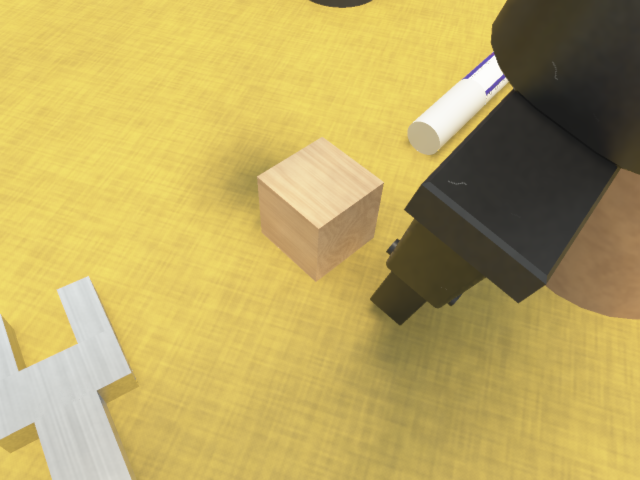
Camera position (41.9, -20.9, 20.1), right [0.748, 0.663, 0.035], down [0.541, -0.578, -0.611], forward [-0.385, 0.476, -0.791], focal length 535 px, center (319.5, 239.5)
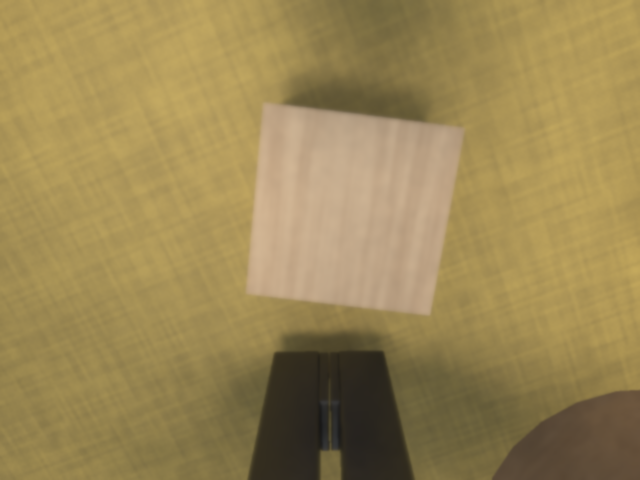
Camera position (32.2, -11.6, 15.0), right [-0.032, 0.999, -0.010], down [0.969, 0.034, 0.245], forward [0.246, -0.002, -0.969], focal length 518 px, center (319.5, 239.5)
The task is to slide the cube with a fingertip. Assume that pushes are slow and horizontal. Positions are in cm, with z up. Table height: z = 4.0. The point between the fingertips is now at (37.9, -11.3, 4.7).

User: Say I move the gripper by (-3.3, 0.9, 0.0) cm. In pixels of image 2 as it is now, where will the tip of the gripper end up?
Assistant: (377, 230)

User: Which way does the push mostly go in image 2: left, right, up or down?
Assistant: up

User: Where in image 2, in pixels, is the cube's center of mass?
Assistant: (346, 198)

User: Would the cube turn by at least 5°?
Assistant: Yes.
